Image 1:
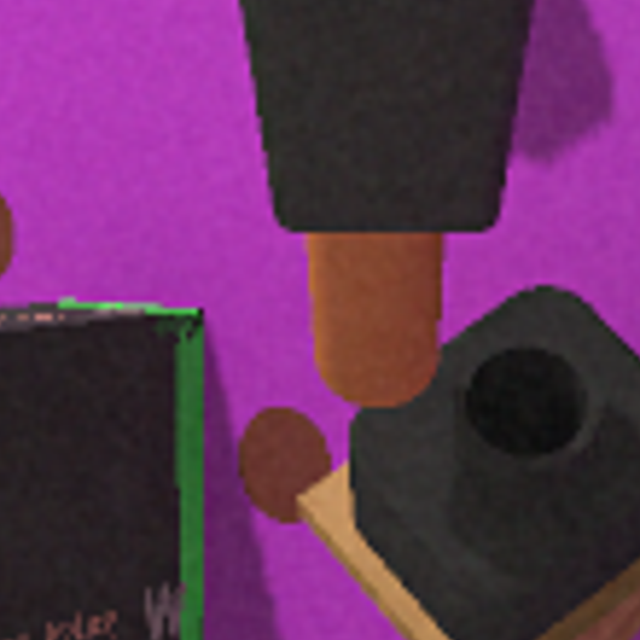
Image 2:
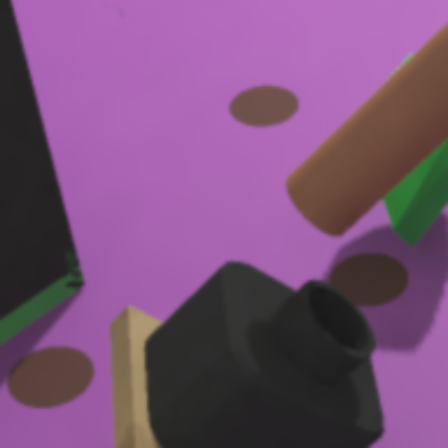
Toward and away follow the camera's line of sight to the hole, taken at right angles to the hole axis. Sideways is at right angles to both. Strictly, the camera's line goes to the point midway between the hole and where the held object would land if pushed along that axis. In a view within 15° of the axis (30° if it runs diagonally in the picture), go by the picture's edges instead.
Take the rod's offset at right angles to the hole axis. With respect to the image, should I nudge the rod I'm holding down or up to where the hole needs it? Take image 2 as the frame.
down
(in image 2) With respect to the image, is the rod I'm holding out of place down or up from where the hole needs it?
up
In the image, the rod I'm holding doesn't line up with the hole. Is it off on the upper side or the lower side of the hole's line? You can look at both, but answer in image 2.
upper
